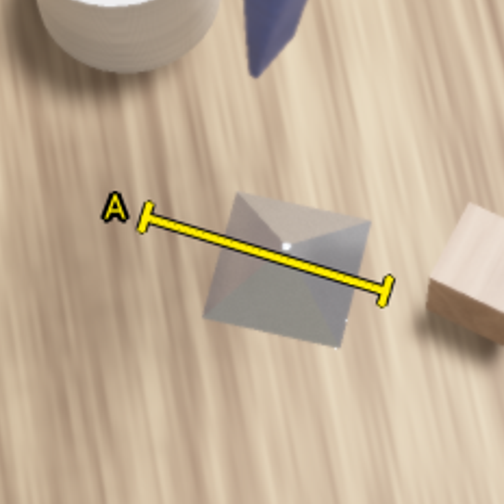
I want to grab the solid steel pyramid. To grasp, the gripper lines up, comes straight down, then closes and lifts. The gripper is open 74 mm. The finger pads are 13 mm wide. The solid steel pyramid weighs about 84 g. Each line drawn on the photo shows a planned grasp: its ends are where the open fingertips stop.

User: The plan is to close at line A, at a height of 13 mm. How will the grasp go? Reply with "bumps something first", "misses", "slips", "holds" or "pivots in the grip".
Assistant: slips
